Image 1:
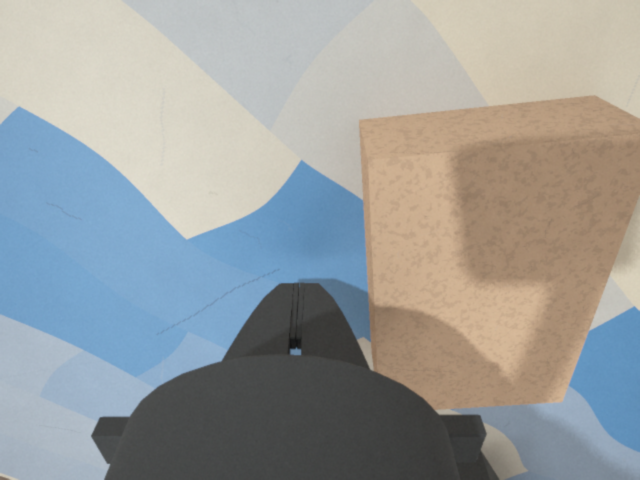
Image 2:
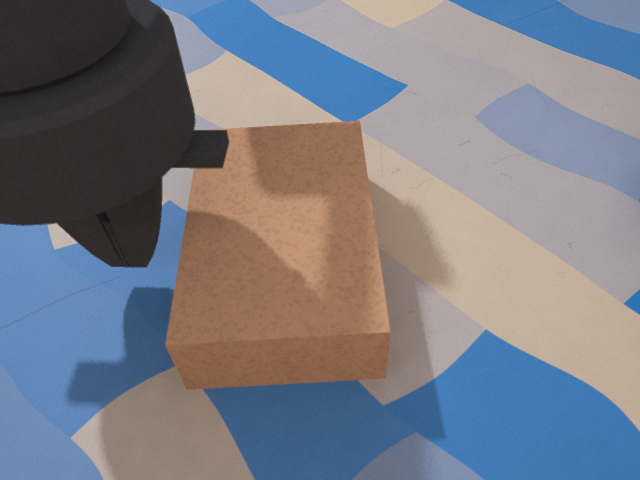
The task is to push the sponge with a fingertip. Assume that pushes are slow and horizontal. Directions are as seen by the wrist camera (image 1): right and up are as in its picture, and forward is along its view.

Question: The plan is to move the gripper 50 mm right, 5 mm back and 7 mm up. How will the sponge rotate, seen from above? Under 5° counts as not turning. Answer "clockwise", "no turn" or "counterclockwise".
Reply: no turn
